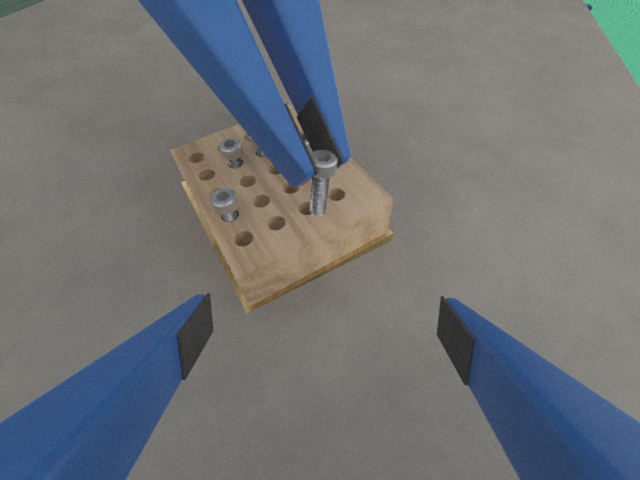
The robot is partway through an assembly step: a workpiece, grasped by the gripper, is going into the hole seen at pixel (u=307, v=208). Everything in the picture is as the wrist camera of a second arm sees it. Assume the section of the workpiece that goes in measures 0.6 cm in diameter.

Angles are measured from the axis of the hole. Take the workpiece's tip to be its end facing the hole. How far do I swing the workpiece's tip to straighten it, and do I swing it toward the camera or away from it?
5°, away from the camera
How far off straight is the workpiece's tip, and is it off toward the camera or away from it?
5°, toward the camera
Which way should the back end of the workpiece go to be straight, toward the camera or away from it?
Toward the camera, by 5°.
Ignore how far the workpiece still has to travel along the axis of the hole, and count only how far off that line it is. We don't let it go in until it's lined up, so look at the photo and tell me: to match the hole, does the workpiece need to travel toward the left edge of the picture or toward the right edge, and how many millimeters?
Toward the left edge, 3.7 mm
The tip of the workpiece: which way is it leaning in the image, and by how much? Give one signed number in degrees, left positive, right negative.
7°
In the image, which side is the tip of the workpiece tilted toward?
Left
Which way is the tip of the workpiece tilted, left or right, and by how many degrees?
Left, 7 degrees
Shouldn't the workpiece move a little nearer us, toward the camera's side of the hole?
No
